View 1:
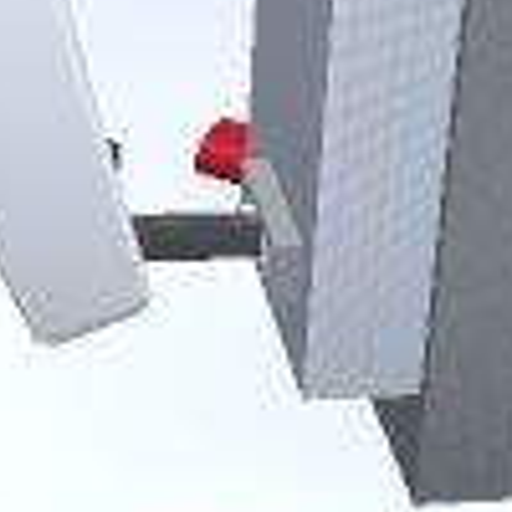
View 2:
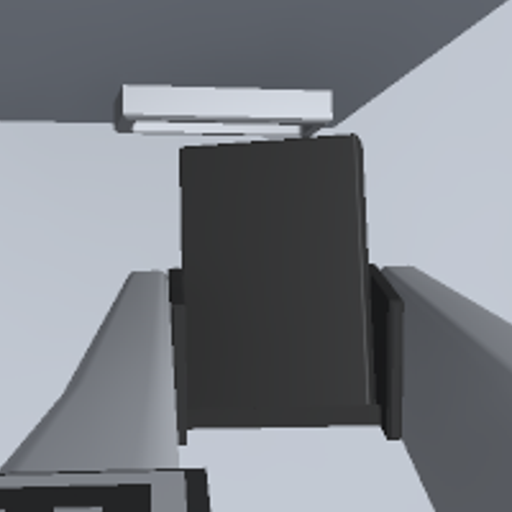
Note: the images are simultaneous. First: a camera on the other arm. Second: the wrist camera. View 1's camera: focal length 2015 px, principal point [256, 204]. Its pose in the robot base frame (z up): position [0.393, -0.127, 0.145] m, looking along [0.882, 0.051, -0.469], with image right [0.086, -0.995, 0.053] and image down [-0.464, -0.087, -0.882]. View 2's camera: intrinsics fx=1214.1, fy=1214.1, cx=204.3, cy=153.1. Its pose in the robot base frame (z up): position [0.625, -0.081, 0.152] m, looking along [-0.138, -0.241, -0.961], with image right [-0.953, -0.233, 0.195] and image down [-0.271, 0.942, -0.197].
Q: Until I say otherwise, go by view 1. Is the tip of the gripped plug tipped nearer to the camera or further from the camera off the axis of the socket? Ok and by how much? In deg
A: 0 deg
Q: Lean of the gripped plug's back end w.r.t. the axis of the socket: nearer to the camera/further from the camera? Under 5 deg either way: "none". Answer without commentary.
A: none
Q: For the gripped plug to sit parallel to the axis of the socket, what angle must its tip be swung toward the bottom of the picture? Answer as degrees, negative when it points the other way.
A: 0
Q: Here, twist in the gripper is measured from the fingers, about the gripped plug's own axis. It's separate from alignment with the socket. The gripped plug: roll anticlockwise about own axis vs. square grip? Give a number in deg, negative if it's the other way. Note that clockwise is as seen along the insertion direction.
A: 17
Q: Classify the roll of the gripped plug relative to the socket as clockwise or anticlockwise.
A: anticlockwise
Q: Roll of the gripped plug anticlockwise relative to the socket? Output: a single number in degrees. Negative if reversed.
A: 26
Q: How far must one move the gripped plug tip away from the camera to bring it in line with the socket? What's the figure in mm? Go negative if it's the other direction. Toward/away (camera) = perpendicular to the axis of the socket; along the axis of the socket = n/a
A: 5.1
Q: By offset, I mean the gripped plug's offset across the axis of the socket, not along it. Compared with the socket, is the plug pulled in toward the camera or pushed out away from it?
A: Pulled in
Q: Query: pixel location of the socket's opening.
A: [255, 229]
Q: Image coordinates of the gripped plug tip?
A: [246, 233]
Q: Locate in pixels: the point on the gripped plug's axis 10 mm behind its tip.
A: [162, 236]
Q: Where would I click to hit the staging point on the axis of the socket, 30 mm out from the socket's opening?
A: [5, 239]
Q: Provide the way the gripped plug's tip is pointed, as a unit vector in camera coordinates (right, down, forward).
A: [0.98, -0.03, 0.18]
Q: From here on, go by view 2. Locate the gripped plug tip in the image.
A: [270, 143]
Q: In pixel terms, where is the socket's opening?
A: [222, 128]
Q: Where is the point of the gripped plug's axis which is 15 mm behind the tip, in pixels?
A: [275, 286]
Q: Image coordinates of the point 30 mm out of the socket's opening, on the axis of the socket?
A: [229, 415]
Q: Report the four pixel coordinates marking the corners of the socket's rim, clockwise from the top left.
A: [135, 121], [314, 125], [302, 135], [129, 131]
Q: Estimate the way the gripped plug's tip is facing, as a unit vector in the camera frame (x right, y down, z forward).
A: [-0.02, -0.98, 0.20]
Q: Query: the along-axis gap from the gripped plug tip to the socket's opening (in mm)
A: 2.0
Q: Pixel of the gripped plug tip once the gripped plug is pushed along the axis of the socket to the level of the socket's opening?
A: [269, 125]
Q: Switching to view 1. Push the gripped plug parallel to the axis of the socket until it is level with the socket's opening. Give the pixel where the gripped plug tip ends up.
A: [262, 233]
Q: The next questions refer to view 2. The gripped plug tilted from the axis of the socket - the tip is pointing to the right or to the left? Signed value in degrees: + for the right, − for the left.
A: 0
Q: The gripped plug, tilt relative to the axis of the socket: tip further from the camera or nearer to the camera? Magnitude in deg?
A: 0 deg
